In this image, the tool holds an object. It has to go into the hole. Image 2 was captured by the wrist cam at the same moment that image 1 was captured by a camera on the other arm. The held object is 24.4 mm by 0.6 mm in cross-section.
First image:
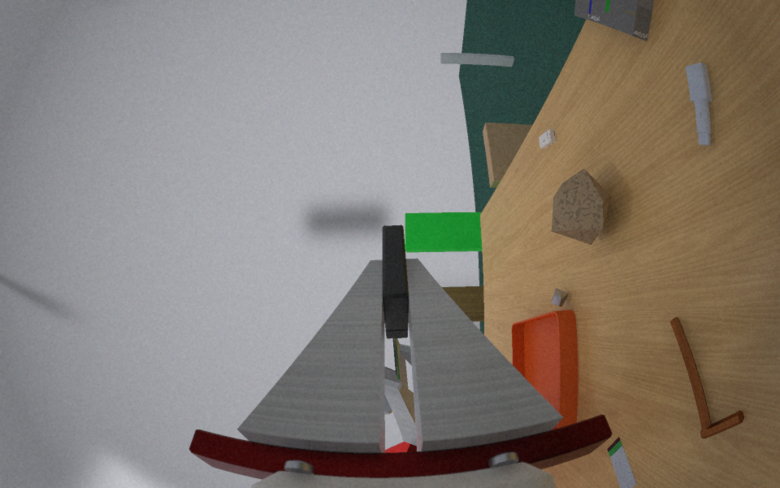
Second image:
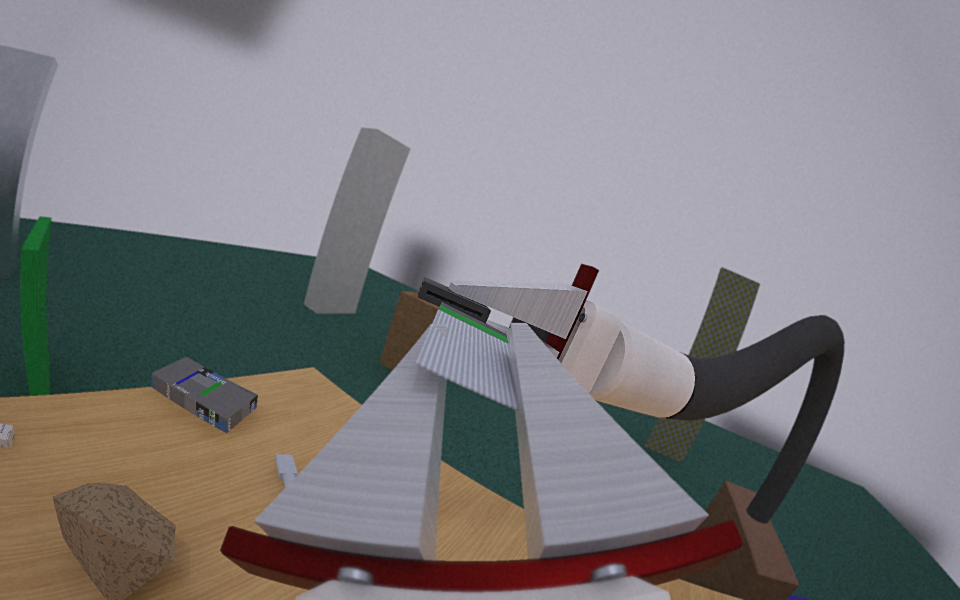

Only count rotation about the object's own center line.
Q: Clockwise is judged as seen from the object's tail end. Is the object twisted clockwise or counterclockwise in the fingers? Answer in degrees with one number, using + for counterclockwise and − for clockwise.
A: -28
